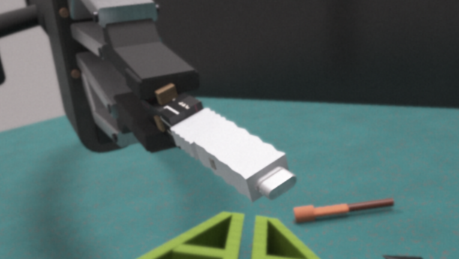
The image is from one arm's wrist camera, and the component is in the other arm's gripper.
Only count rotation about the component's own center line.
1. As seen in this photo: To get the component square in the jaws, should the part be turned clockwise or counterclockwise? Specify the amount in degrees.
15 degrees clockwise
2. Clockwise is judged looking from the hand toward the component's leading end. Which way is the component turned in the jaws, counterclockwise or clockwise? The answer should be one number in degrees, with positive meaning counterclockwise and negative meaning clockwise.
-15
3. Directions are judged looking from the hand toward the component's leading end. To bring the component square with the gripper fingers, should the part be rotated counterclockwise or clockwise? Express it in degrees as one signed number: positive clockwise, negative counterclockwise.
-15
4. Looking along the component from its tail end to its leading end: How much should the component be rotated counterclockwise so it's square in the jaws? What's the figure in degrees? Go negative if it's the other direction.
15
